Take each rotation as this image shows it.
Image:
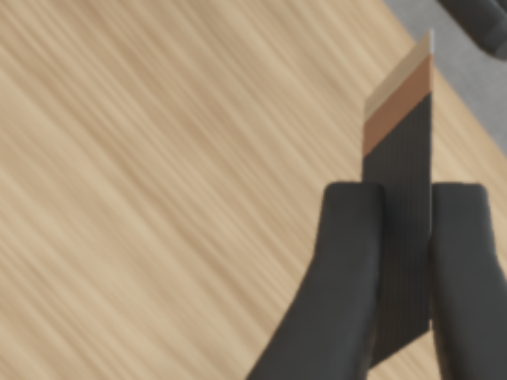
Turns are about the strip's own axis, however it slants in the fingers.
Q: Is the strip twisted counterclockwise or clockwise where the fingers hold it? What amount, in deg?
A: 30° clockwise
